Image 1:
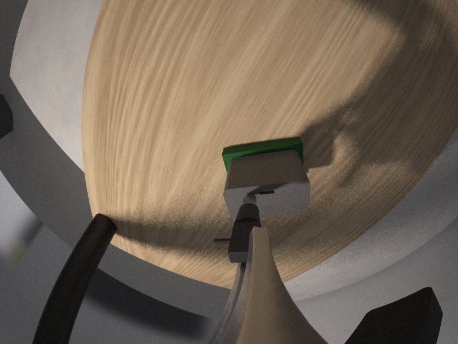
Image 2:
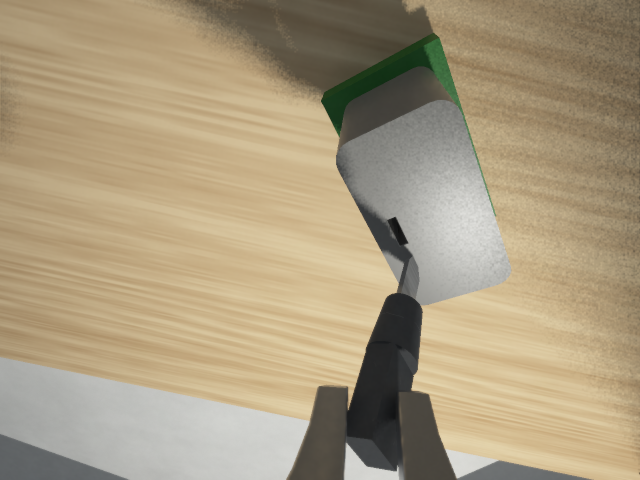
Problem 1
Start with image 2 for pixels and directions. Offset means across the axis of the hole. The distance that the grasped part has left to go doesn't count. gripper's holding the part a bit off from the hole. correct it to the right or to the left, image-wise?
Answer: to the left
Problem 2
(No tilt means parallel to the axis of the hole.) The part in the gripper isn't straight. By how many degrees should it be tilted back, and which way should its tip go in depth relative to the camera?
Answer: 3.2°, tip away from the camera
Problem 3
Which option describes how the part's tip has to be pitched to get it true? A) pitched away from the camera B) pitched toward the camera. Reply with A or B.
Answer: A
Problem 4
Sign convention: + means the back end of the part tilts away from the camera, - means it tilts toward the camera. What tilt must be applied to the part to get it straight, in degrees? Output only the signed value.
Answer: -3.2
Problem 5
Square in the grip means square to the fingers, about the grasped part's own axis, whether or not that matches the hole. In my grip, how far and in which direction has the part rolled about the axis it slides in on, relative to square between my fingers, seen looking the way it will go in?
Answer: 26.3° counterclockwise
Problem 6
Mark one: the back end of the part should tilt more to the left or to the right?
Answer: right
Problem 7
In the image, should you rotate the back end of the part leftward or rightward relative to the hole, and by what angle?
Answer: Rightward, 14.7°
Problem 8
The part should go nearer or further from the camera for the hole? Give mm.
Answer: Nearer, 10.9 mm.
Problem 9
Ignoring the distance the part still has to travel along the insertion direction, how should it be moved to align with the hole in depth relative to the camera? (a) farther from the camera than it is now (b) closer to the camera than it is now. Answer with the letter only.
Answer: b
